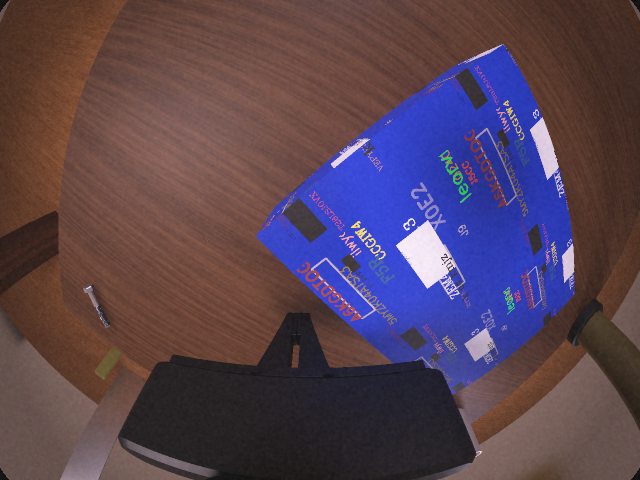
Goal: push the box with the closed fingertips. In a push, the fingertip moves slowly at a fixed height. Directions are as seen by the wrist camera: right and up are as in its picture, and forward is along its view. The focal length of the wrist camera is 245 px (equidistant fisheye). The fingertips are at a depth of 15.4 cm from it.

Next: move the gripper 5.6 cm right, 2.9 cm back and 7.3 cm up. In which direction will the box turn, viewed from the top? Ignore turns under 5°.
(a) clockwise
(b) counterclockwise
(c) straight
a

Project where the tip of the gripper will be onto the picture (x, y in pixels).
(399, 198)
